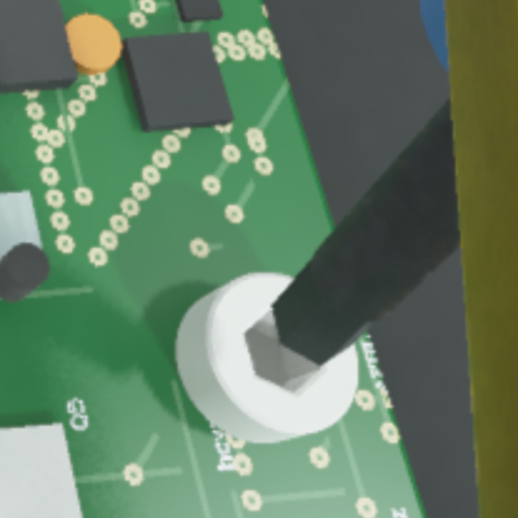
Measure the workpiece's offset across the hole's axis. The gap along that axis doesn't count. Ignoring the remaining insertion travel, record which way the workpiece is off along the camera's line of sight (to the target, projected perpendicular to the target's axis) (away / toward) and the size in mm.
Toward, 2.6 mm
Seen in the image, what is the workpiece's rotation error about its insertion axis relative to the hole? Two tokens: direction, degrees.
clockwise 6
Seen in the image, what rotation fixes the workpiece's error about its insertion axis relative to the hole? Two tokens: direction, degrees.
anticlockwise 6
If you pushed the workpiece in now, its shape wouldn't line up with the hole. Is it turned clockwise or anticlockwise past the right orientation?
It's turned clockwise past it.
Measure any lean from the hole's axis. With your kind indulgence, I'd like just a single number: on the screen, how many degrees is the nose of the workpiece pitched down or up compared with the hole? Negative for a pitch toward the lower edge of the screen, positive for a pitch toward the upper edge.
-11°
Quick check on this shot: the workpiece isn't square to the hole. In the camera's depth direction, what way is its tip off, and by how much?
Toward the camera, 6°
